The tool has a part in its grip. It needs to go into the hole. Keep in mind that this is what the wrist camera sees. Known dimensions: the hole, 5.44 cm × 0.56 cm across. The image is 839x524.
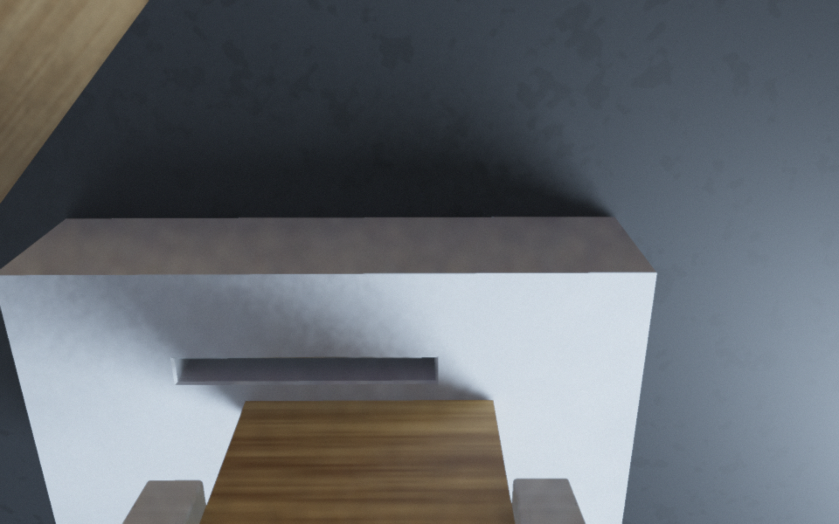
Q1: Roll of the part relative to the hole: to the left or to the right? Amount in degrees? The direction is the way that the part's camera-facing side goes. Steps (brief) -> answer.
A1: Across its leading end, its midline runs from [246, 408] to [492, 407]
Matched to the hole, that would run from [246, 408] to [492, 407]
So it's rolled about 0°
=> 0°

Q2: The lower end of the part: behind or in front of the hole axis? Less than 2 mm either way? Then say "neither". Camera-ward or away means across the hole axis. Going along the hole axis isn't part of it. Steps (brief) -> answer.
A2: Leading end at [369, 407], hole at [305, 370]
Gap along the axis ≈ 0.1 mm
Pushed straight in, it lands at [369, 407]
Its miss has a component of 25.9 px away from the viewer
Scale that way ≈ 4.0 px/mm
Offset = 25.9 / 4.0 = 6.5 mm
=> behind

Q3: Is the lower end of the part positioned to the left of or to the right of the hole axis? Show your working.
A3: Leading end at [369, 407], hole at [305, 370]
Gap along the axis ≈ 0.1 mm
Pushed straight in, it lands at [369, 407]
Its miss has a component of 69.6 px to the right
Scale that way ≈ 4.74 px/mm
Offset = 69.6 / 4.74 = 14.7 mm
=> right

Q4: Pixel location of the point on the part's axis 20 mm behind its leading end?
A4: [363, 469]

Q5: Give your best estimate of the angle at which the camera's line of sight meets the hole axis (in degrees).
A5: 33°

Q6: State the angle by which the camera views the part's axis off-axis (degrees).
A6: 35°

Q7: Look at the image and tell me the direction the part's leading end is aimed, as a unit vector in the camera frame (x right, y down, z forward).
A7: [-0.01, -0.39, 0.92]

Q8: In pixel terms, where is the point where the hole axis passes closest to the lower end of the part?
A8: [305, 371]
